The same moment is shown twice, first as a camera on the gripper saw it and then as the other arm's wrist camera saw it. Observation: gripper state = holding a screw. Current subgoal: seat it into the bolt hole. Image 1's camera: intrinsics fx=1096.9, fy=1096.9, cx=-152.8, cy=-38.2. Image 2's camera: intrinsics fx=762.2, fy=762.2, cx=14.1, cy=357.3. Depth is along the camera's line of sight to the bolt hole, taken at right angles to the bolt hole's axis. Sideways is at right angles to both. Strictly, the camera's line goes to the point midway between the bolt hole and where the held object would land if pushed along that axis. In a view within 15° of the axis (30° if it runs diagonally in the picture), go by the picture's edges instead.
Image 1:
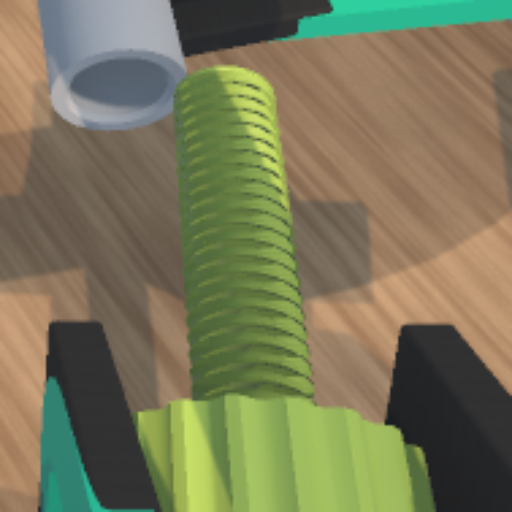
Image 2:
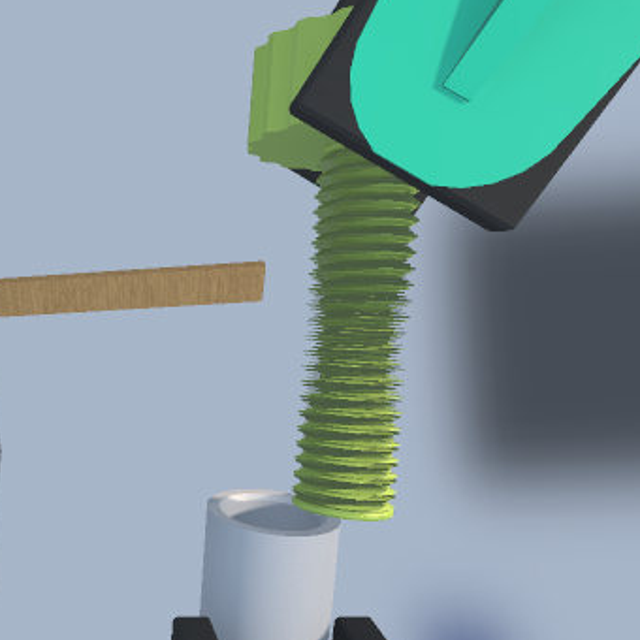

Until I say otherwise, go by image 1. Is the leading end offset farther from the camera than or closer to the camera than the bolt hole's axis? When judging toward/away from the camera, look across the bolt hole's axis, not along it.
Closer

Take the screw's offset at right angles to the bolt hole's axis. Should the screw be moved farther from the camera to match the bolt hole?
Yes

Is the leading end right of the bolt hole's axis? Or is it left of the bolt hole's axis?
Right

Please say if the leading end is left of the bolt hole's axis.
No

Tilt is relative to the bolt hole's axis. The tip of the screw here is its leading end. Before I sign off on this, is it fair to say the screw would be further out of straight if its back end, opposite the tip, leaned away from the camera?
No

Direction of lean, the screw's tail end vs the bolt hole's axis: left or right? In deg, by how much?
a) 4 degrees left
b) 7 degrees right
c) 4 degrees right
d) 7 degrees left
d

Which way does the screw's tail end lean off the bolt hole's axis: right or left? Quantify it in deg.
Left, 7 degrees
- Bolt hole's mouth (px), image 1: (119, 91)
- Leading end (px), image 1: (222, 94)
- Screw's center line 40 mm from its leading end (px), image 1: (254, 417)
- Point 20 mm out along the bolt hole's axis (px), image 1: (144, 229)
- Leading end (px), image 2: (341, 509)
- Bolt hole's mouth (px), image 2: (272, 510)
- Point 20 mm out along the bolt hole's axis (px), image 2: (283, 370)
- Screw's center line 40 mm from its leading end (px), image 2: (367, 182)
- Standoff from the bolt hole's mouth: 0.5 cm
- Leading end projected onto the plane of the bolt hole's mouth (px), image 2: (337, 546)
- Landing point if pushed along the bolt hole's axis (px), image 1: (214, 62)

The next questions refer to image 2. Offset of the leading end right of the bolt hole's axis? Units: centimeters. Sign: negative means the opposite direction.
0.8

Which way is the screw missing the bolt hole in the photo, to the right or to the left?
It's missing it to the right.
